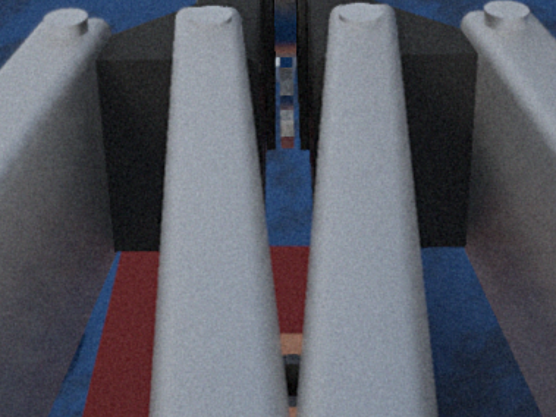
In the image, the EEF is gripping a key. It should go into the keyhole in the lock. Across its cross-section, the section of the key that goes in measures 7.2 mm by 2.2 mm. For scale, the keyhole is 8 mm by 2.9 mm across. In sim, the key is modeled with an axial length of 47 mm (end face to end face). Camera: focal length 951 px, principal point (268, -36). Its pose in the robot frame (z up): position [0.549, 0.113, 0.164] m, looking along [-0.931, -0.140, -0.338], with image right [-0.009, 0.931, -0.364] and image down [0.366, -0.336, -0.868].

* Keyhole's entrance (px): (292, 379)
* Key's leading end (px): (287, 144)
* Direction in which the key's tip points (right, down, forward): [0.02, 0.93, 0.37]
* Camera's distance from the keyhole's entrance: 19.8 cm
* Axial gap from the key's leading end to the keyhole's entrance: 51.9 mm
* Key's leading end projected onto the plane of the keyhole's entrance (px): (292, 379)
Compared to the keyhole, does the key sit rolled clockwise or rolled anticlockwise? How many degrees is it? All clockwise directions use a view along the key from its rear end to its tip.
0 deg
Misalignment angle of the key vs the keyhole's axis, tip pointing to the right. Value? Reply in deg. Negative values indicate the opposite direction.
0
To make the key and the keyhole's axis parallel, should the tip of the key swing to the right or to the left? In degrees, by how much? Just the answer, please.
0 deg
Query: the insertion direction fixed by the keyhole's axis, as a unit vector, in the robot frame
[0.00, -0.34, -0.94]
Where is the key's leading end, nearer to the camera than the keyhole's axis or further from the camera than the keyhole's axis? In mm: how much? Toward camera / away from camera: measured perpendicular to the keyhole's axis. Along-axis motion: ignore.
Further, 0.2 mm
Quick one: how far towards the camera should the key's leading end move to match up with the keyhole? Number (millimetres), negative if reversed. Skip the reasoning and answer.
+0.2
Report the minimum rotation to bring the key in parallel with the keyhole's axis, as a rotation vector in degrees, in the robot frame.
[0, 0, 0]
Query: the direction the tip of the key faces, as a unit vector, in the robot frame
[0.00, -0.34, -0.94]
